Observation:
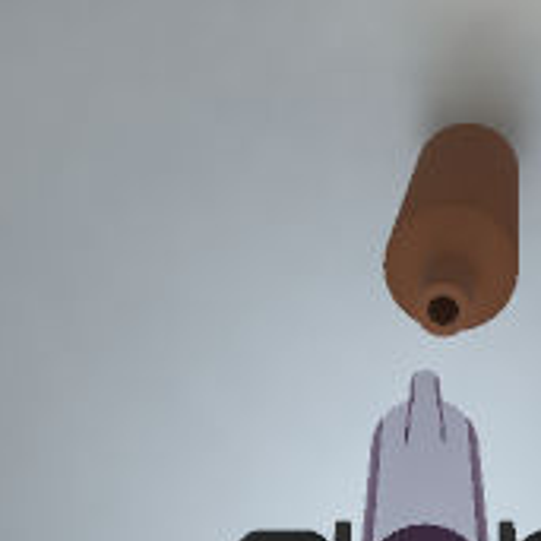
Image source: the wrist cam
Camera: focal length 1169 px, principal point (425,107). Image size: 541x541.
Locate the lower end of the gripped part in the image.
(425,383)

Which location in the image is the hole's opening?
(443,310)

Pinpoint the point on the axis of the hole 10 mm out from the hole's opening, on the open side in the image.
(437,339)

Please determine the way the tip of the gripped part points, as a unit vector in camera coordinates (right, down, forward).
[0.00, -0.17, 0.99]

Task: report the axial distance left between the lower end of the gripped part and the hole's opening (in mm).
33

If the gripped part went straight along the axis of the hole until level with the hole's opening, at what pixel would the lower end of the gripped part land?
(444,278)

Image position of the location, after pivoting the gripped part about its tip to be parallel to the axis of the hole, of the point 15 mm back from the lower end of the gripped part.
(412,451)

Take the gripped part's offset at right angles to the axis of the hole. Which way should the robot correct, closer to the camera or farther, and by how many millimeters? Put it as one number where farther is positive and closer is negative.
+4 mm

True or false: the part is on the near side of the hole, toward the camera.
True

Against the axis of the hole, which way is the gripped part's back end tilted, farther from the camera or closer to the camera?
Closer

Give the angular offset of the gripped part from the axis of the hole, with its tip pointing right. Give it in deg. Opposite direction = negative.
-4

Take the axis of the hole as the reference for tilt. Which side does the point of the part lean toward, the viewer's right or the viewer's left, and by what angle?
The viewer's left, 4°

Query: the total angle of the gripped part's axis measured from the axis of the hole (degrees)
5
